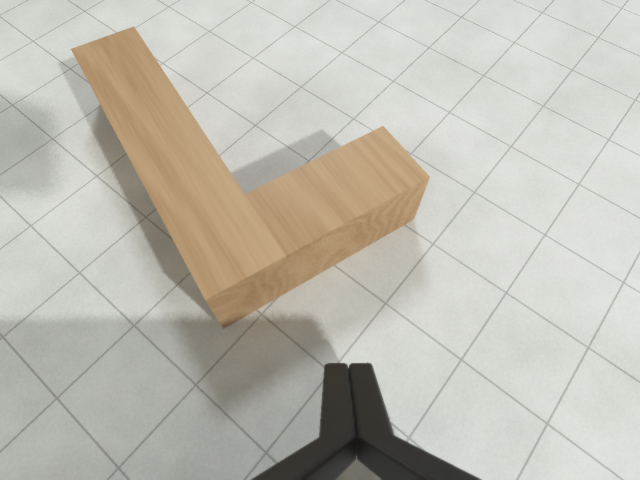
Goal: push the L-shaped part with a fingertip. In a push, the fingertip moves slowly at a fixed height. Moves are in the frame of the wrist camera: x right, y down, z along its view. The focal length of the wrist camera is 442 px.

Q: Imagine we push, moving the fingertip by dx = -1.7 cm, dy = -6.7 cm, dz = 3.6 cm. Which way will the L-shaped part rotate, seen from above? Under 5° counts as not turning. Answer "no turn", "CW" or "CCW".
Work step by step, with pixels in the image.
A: The push goes from [348, 375] to [299, 176].
In the image, it goes mostly up.
The center of mass is at [222, 176].
The push's line passes right of the center of mass.
Pushing up, right of the center of mass, turns it counterclockwise.
Answer: CCW

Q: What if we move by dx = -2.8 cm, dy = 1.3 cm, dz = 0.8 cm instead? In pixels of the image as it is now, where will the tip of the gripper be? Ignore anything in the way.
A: [262, 407]

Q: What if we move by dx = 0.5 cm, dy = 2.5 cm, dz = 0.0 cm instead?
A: [363, 456]

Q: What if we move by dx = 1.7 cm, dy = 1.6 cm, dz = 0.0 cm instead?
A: [401, 426]

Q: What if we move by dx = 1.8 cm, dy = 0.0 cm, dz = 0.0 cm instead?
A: [407, 375]

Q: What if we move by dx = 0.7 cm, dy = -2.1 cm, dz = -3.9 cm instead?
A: [391, 334]
